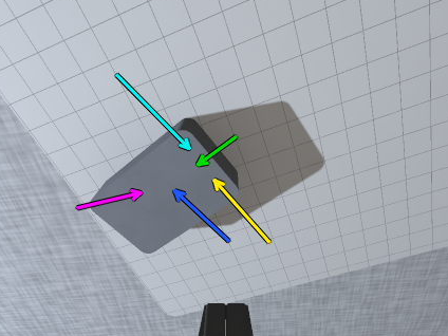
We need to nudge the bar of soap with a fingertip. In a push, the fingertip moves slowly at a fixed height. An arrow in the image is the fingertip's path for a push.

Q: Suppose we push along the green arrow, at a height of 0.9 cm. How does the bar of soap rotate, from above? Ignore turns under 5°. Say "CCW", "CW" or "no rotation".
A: no rotation
